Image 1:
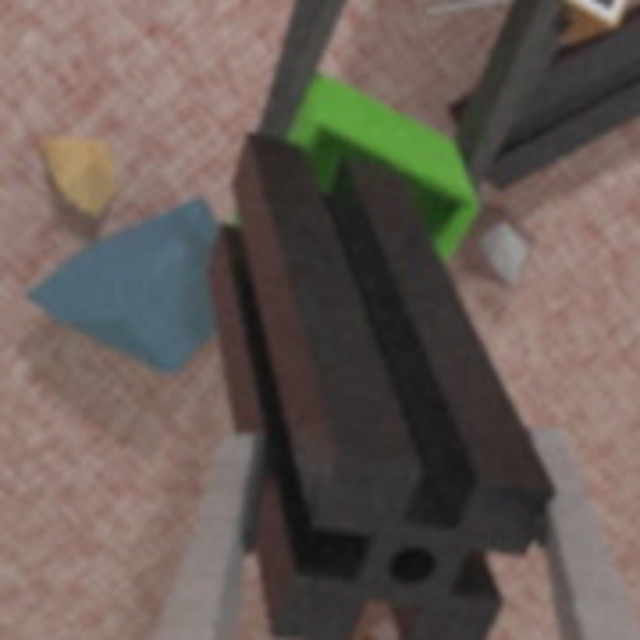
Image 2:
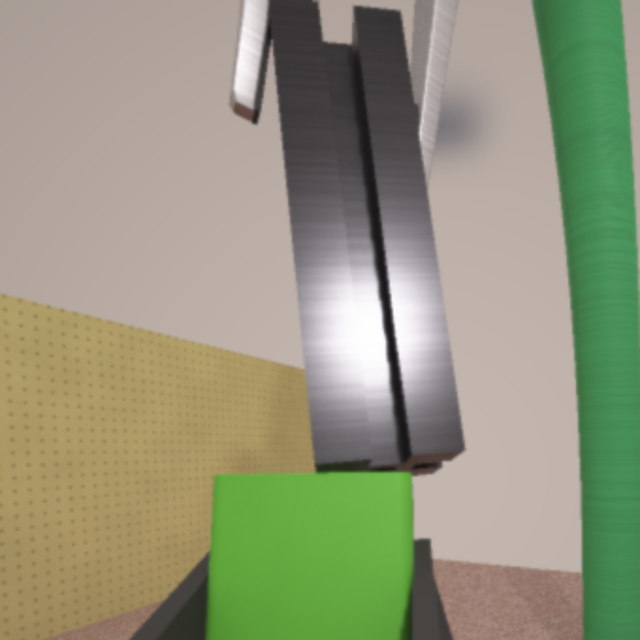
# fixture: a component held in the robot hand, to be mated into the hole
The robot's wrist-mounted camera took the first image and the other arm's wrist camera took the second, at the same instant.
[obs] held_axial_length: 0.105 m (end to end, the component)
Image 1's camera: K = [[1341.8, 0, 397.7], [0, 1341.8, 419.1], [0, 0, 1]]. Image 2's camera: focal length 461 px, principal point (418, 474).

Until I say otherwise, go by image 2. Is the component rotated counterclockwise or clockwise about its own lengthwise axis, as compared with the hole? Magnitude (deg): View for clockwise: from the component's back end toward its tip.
counterclockwise, 11.2 degrees
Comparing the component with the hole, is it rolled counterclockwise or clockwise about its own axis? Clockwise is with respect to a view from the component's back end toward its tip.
counterclockwise
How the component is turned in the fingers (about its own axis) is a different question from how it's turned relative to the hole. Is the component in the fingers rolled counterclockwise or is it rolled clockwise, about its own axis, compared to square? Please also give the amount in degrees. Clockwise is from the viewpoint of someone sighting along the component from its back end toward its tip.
clockwise, 19.9 degrees
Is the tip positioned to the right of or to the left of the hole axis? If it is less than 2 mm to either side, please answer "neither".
right
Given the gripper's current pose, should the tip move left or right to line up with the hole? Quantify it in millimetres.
left, 12 mm
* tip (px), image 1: (300, 219)
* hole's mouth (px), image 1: (354, 239)
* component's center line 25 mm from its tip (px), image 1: (319, 279)
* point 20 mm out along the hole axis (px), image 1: (361, 282)
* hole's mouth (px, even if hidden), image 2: (329, 485)
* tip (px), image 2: (383, 470)
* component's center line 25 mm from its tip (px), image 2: (370, 365)
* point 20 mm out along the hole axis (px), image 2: (330, 399)
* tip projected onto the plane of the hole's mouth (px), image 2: (383, 484)
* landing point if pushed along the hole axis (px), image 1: (299, 213)
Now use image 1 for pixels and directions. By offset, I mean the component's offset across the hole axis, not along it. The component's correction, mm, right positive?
10 mm
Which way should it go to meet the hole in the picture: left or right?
Right
